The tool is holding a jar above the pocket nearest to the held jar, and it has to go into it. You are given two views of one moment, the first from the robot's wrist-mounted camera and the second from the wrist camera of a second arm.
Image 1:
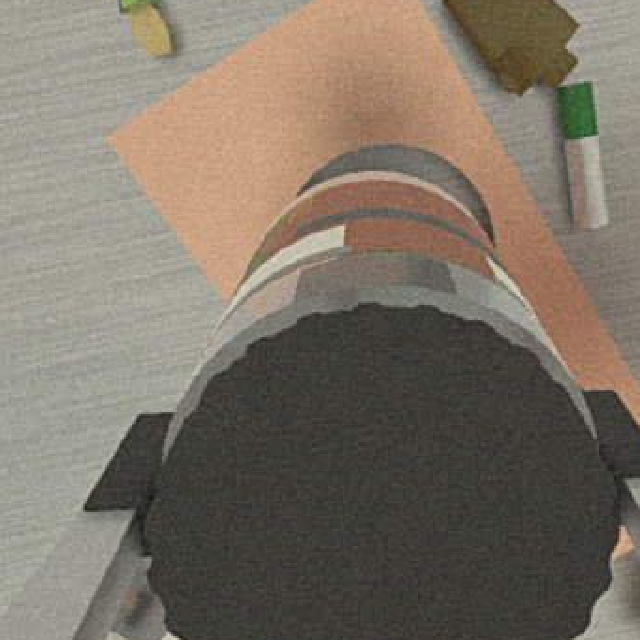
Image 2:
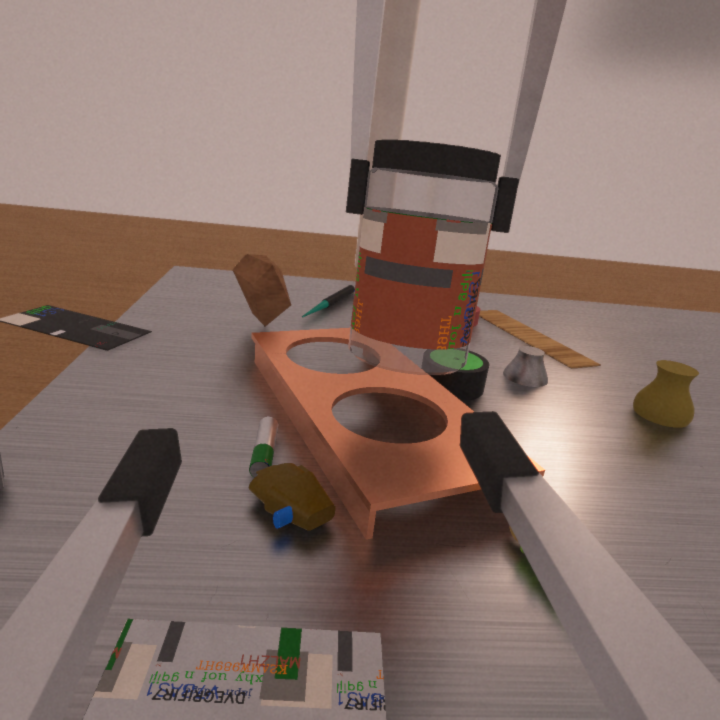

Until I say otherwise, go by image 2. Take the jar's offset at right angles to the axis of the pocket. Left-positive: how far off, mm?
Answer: -4.6 mm
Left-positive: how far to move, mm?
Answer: 4.6 mm
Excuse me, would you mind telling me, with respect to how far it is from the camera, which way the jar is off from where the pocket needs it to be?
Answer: Too far from the camera
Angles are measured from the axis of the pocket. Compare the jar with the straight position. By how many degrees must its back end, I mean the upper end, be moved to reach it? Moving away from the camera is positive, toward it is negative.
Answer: -5°
